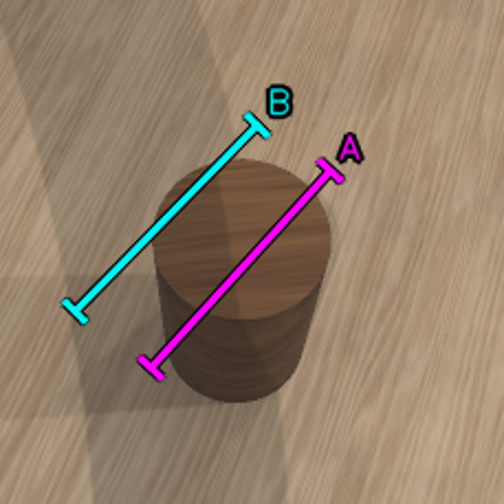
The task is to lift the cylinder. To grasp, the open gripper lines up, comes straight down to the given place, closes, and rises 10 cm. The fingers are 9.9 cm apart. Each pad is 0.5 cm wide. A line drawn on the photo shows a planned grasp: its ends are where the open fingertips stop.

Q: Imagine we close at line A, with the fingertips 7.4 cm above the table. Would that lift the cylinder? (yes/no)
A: yes
